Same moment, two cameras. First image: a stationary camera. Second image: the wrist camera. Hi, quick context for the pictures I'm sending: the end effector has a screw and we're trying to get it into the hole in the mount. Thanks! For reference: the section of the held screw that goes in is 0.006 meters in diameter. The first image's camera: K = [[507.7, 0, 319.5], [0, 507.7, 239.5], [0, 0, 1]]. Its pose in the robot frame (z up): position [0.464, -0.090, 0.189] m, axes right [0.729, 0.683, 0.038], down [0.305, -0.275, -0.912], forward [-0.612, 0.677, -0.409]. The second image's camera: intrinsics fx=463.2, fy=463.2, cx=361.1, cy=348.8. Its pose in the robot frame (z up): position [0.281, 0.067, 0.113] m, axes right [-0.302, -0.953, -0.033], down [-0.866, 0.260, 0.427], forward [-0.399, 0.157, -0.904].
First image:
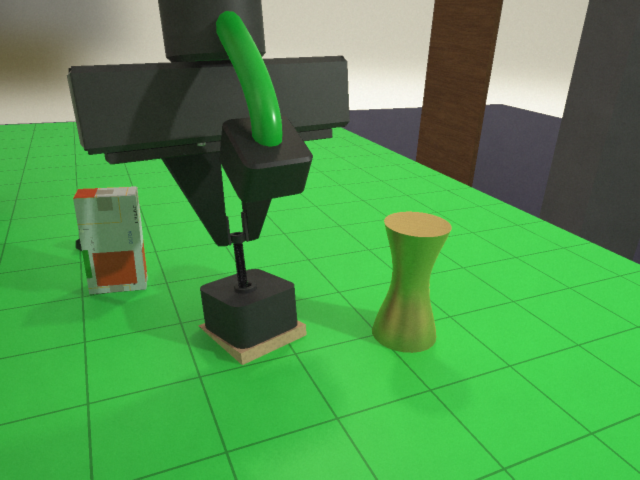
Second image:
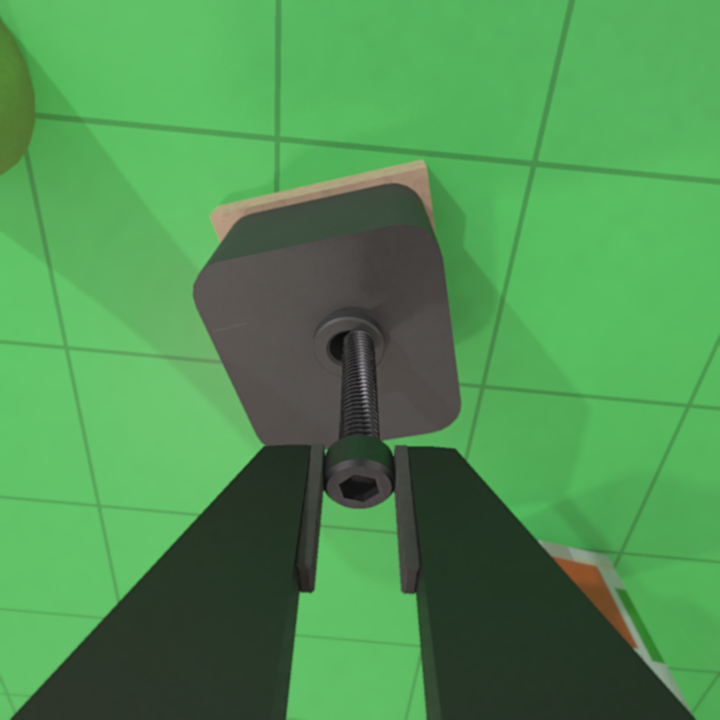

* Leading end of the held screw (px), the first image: [243, 286]
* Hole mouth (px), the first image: [245, 284]
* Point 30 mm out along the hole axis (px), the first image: [239, 238]
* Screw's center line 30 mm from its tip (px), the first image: [237, 239]
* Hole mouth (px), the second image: [348, 349]
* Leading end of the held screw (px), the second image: [359, 342]
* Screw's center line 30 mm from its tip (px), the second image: [359, 465]
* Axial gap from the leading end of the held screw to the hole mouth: 0.2 mm
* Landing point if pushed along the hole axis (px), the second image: [359, 342]
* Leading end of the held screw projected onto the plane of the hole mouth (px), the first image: [243, 286]
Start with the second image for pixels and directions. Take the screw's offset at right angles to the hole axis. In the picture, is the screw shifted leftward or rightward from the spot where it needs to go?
It's shifted rightward.
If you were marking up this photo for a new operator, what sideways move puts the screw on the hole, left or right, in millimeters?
Left, 1.9 mm
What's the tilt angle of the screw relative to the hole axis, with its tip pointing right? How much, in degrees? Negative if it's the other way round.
0
